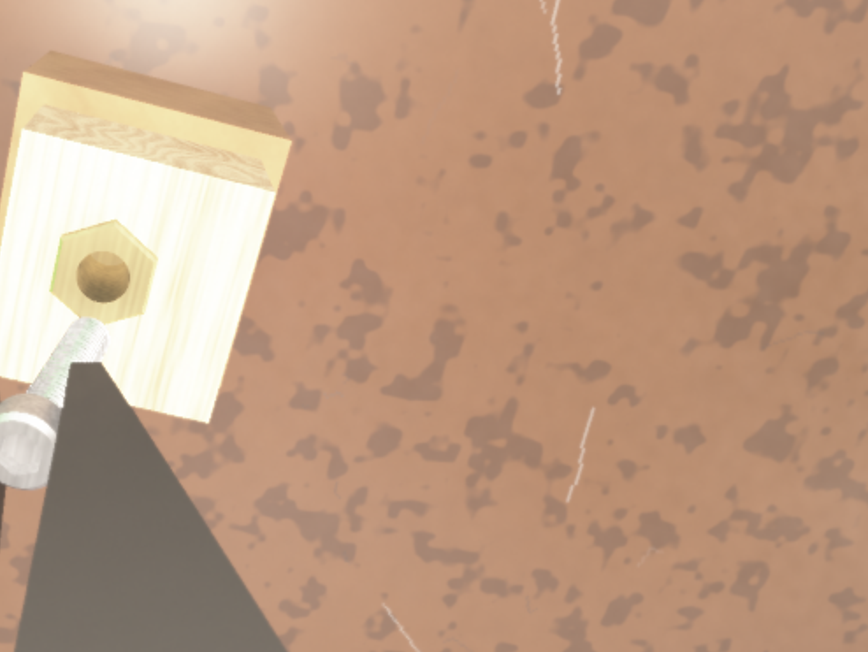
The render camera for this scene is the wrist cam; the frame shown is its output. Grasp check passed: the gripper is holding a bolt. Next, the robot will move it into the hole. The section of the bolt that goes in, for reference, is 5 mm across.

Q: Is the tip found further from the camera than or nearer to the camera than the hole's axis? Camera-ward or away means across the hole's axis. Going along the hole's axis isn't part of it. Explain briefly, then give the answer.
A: Tip at (89, 336), hole at (103, 277)
Gap along the axis ≈ 11.2 mm
Pushed straight in, it lands at (96, 304)
Its miss has a component of 27.6 px further from the camera
Scale that way ≈ 7.99 px/mm
Offset = 27.6 / 7.99 = 3.5 mm
=> Further
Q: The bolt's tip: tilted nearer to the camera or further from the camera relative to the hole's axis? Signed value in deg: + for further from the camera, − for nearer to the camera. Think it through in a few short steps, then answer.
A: Tip at (89, 336)
20 mm back along its center line: (39, 420)
If it were straight, that would be at (72, 414)
The difference has a component of 14.5 px further from the camera
At about 9.8 px/mm, that's 14.5 / 9.8 = 1.5 mm
Its rear end leans asin(1.5 / 20) = 4° that way, so its tip points nearer to the camera
=> -4
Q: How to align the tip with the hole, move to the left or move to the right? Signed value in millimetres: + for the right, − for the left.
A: 0.1
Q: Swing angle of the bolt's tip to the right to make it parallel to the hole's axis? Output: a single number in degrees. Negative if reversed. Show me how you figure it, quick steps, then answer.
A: Tip at (89, 336)
20 mm back along its center line: (39, 420)
If it were straight, that would be at (72, 414)
The difference has a component of 30.9 px to the left
At about 10.98 px/mm, that's 30.9 / 10.98 = 2.8 mm
Its rear end leans asin(2.8 / 20) = 8° that way, so its tip points to the right
=> -8
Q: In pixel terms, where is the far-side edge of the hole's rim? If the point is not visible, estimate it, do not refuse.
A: (97, 302)
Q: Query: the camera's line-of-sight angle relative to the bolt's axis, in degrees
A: 27°
